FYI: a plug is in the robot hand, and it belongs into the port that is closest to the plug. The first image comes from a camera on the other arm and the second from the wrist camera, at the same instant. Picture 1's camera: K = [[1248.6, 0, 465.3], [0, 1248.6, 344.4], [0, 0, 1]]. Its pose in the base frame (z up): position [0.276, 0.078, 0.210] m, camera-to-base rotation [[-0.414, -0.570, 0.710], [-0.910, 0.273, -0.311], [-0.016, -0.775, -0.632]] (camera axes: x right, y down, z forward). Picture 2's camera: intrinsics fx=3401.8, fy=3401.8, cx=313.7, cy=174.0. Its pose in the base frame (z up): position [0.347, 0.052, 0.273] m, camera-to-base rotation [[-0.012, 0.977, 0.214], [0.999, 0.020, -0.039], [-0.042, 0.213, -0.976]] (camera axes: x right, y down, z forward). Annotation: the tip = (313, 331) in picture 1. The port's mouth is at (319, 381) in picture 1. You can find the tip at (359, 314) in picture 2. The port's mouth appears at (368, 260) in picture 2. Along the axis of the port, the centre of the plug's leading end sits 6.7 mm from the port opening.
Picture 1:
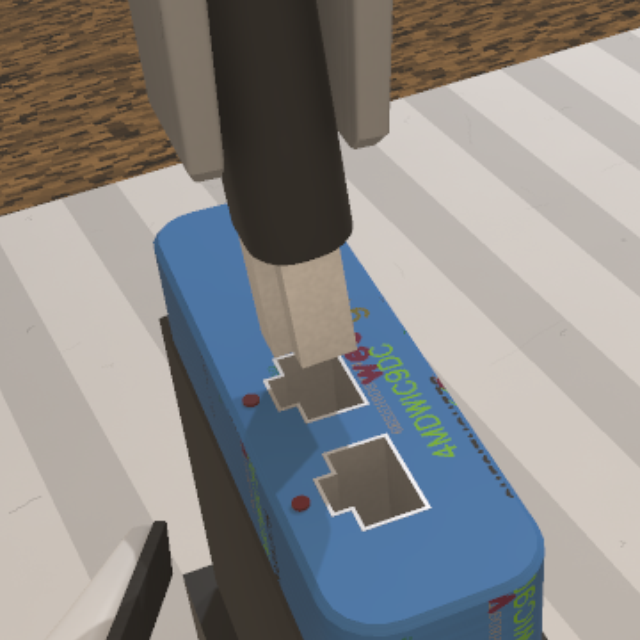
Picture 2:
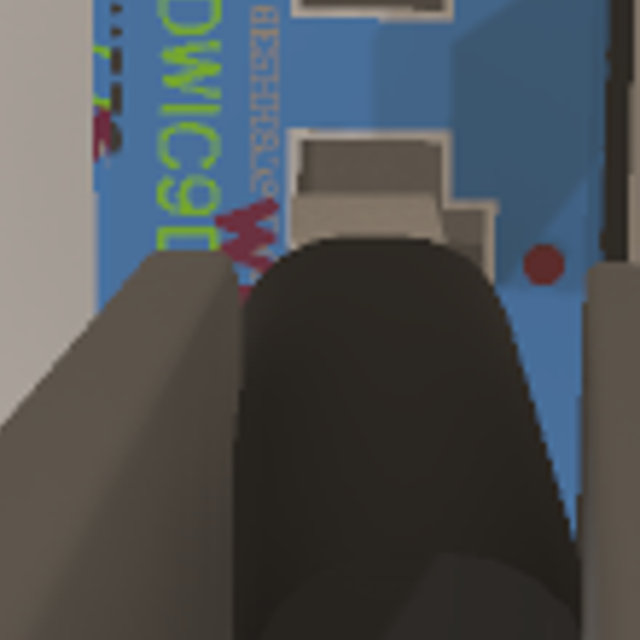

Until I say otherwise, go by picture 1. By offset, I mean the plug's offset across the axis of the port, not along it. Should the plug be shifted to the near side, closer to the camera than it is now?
Yes

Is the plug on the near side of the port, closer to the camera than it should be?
No

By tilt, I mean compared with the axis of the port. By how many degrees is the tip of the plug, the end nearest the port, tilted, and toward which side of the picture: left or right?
3.6° to the right

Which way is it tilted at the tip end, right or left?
right
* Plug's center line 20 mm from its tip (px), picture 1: (284, 186)
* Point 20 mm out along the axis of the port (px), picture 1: (303, 241)
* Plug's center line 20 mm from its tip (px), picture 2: (376, 442)
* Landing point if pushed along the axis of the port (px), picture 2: (363, 279)
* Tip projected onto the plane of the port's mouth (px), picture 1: (318, 375)

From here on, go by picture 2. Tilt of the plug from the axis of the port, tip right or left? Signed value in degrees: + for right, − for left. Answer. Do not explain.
-3.7

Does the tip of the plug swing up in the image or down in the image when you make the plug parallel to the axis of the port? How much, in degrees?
0.3 degrees down
